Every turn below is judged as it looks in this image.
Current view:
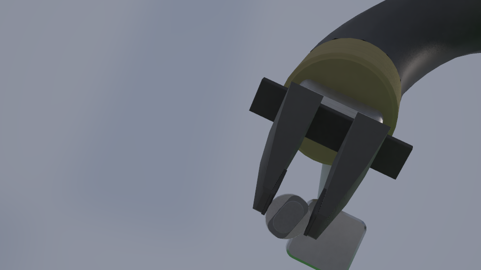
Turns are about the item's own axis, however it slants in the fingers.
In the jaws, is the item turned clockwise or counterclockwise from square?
clockwise

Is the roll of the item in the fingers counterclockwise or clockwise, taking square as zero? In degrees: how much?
clockwise, 15°
